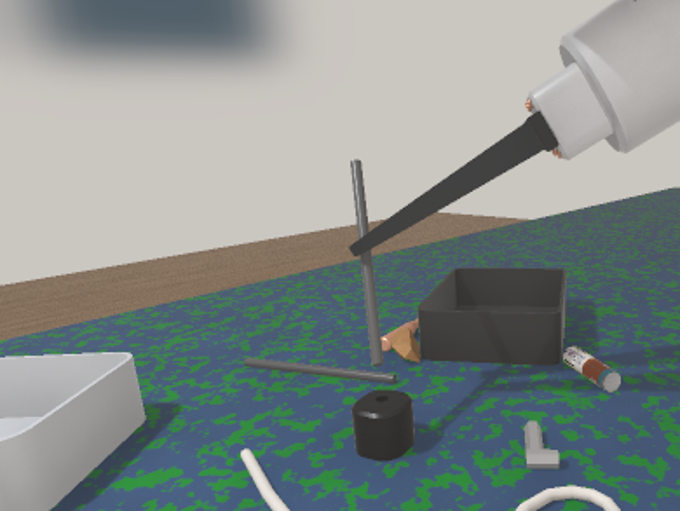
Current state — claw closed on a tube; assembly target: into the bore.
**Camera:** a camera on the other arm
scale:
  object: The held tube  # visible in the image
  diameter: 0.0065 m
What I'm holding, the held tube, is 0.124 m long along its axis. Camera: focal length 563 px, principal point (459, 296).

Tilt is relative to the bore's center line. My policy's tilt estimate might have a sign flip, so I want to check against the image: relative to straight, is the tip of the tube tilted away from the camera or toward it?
The tip is tilted toward the camera.
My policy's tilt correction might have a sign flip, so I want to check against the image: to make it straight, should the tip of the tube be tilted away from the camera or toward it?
The tip should be tilted away from the camera.
